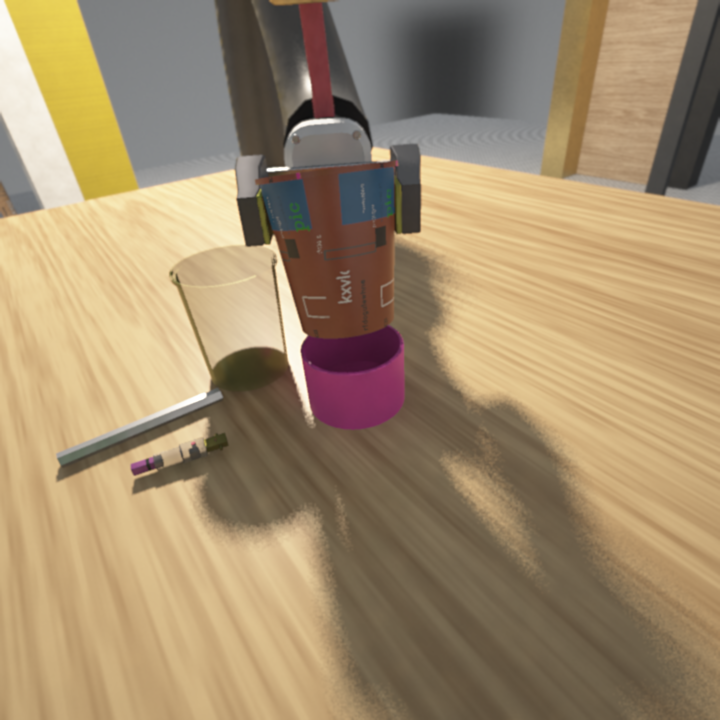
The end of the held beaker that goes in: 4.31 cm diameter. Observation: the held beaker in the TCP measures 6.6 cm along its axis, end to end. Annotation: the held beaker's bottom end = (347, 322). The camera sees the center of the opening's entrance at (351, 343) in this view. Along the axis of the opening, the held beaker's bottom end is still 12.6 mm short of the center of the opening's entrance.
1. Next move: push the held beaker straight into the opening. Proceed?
No. Swing the held beaker's back end 2° right and 13° toward the camera, pivoting on its lower end. Then guide it straight in.

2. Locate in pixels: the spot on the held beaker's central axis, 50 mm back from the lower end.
(332, 210)

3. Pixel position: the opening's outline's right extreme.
(399, 339)

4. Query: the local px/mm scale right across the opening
2.1

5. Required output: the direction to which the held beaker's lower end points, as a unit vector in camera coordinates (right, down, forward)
[0.12, 0.92, 0.37]

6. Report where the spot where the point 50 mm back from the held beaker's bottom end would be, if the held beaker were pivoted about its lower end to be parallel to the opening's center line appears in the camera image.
(337, 214)

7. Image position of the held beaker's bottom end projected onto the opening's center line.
(349, 321)

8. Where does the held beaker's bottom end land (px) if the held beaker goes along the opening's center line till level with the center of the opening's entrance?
(350, 344)
